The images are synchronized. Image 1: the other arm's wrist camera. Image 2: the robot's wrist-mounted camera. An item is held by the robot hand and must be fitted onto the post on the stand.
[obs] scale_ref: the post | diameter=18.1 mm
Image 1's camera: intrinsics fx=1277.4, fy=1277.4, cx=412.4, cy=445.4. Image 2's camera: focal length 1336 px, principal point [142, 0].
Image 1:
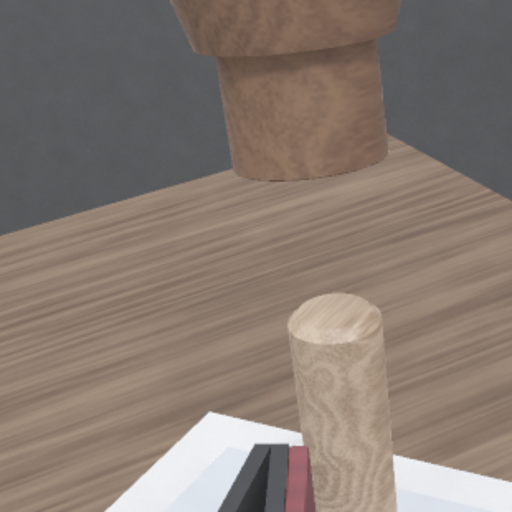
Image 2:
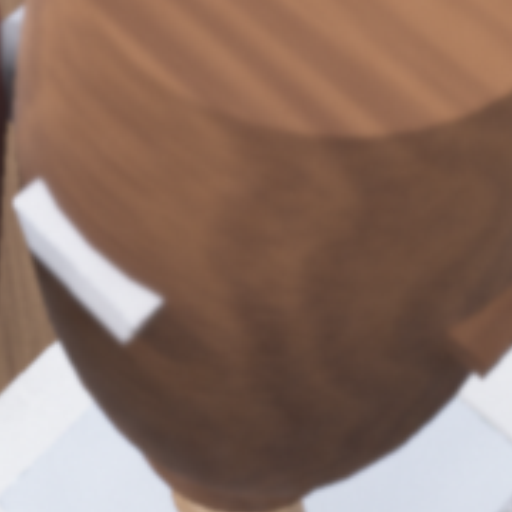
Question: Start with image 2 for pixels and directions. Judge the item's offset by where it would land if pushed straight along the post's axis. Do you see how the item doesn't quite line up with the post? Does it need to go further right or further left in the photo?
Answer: It needs to go further left.

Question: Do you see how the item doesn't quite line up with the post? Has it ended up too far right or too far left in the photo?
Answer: It's ended up too far right.

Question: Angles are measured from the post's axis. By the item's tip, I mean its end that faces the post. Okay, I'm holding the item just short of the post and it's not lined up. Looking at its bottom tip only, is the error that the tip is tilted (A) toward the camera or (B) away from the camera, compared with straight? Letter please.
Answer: B

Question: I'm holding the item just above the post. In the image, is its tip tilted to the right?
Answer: No
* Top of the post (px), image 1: [333, 310]
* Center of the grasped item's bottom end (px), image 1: [311, 161]
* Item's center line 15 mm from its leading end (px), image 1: [300, 76]
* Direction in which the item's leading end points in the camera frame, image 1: [0.09, 0.90, 0.43]
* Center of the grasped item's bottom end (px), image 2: [239, 398]
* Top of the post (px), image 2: [230, 473]
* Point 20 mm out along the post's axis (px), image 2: [212, 424]
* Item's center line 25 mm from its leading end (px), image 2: [253, 319]
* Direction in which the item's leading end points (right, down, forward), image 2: [0.00, 0.58, 0.81]
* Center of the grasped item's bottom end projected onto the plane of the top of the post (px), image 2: [262, 471]
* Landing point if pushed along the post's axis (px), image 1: [326, 300]

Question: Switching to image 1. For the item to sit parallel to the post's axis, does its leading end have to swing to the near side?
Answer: No

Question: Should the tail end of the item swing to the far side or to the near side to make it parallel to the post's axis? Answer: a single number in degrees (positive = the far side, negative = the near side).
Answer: -9.8
